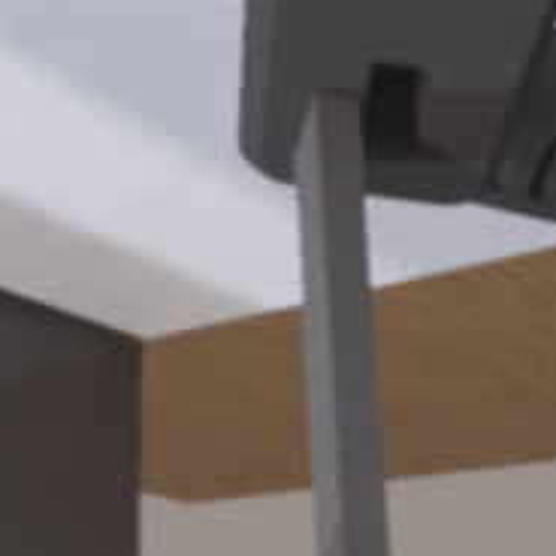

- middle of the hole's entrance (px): [395, 109]
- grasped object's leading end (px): [325, 129]
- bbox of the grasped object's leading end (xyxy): [294, 92, 358, 163]
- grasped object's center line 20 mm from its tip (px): [339, 362]
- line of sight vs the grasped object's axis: 51 deg

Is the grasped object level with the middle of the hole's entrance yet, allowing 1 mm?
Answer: yes
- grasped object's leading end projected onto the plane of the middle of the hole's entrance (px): [325, 126]
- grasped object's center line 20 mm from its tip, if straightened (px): [319, 361]

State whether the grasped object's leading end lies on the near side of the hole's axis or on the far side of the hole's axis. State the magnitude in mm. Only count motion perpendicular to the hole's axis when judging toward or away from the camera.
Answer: 2 mm to the far side

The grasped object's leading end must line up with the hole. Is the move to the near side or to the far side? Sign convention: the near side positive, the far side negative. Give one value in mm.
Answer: 2

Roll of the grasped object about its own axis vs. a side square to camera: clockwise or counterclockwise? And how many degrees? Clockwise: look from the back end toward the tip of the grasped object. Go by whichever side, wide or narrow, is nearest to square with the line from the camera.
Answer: 16 deg clockwise

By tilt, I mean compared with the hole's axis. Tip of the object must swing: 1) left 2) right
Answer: 2

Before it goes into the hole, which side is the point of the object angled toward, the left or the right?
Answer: It's angled toward the left.

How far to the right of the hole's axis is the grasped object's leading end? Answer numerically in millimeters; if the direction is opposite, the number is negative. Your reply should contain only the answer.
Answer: -5

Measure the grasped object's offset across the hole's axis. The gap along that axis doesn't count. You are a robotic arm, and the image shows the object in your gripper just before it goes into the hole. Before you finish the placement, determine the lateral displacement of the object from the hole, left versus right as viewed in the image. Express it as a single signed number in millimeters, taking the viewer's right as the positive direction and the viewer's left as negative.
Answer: -5 mm
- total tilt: 4 deg
